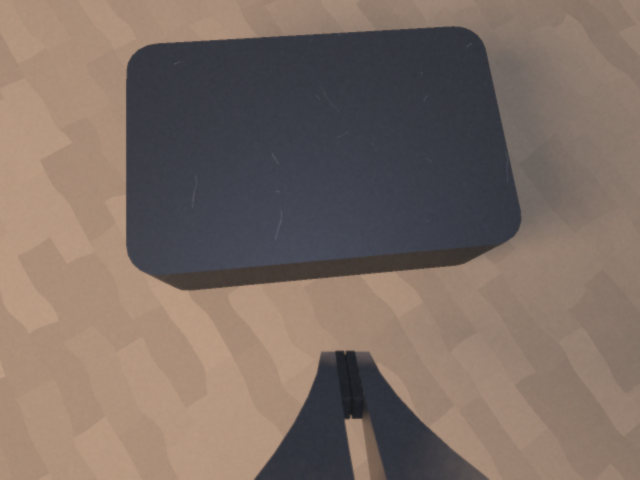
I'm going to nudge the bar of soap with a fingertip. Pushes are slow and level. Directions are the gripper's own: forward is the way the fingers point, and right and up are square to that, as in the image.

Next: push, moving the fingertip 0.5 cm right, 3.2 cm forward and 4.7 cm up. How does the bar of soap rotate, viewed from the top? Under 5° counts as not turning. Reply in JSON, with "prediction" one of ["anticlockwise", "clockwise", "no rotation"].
{"prediction": "anticlockwise"}
